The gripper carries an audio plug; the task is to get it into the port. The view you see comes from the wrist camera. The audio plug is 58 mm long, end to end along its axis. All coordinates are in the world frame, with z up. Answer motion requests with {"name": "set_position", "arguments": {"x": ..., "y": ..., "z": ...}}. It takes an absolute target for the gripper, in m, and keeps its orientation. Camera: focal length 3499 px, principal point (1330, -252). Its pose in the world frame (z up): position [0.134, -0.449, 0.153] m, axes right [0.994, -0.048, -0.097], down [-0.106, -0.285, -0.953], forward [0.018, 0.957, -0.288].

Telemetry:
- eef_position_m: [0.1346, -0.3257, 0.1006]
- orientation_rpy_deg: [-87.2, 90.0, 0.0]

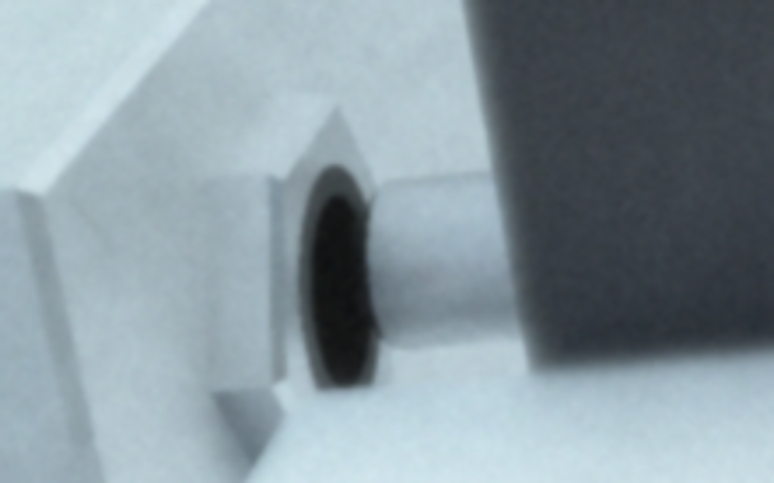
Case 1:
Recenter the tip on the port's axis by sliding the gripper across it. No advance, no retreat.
{"name": "set_position", "arguments": {"x": 0.1344, "y": -0.3288, "z": 0.1011}}
